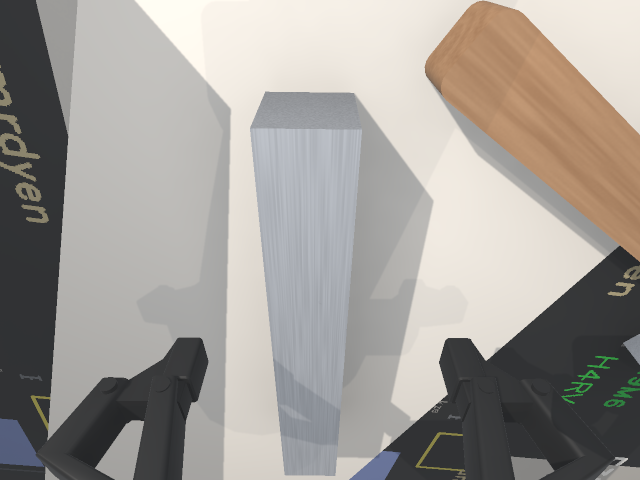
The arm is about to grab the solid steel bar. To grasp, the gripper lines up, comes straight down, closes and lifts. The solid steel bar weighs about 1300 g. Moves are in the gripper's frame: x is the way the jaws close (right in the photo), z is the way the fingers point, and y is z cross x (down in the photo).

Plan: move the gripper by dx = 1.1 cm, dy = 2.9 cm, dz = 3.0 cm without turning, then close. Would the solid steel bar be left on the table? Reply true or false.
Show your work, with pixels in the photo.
Open fingertips: [259, 334] and [437, 334]
Their height above the table: 1.4 cm
Way in: clear.
The fingers overlap it by 1.7 cm from their tips.
Width at the pads: 2.7 cm
Once gripped, the pads press on it head-on.
Weight: about 1300 g
Center of mass: [309, 335], 0.1 cm horizontally from the middle of where it's gripped
The pads can hold that.
Answer: false

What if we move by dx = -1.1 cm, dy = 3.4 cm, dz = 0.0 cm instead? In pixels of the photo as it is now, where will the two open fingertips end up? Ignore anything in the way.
[193, 406] and [395, 407]

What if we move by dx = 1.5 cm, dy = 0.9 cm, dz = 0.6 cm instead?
[257, 352] and [475, 352]

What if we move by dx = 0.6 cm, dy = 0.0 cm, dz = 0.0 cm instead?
[225, 349] and [461, 350]
